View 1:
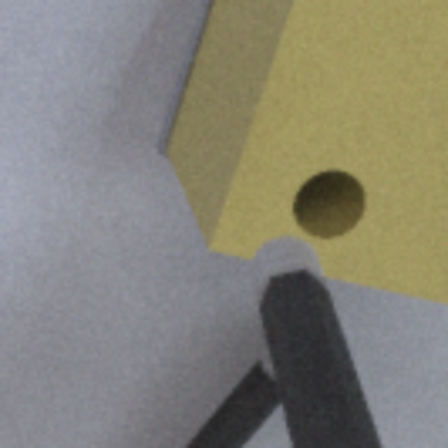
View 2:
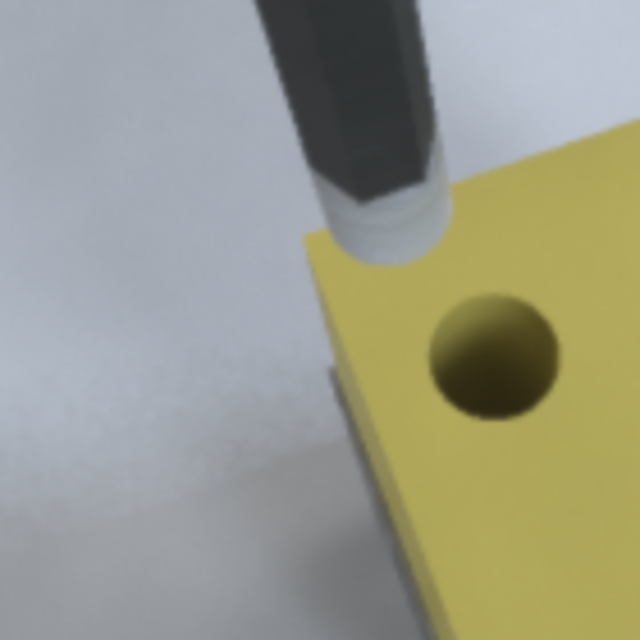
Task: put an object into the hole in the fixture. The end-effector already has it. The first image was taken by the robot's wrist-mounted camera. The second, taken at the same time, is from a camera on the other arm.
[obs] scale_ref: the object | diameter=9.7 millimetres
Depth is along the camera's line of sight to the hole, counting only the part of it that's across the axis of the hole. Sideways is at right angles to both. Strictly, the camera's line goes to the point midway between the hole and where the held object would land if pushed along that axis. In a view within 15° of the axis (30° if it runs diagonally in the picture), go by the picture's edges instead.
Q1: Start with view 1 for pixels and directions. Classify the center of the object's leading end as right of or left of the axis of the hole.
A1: Left
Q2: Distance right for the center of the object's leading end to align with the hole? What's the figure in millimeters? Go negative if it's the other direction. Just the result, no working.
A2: 10.2
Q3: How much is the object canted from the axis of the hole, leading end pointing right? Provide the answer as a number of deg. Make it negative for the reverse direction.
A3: 5
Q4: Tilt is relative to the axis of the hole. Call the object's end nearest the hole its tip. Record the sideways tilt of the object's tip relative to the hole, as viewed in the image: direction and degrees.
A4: Right, 5°
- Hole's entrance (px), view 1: (329, 204)
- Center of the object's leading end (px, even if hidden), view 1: (284, 265)
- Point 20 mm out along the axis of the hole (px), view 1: (363, 255)
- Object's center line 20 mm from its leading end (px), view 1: (301, 325)
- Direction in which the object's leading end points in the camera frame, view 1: [0.04, -0.43, 0.90]
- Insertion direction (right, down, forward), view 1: [-0.05, -0.43, 0.90]
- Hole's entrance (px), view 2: (494, 357)
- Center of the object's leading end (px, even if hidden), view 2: (389, 212)
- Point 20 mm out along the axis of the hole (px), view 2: (498, 285)
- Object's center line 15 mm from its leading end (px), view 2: (367, 122)
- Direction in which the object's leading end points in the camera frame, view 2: [-0.01, 0.28, 0.96]
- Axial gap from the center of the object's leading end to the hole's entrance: 16.6 mm
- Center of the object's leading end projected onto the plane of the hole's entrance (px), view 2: (397, 278)
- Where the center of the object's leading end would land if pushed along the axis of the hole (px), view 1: (261, 222)
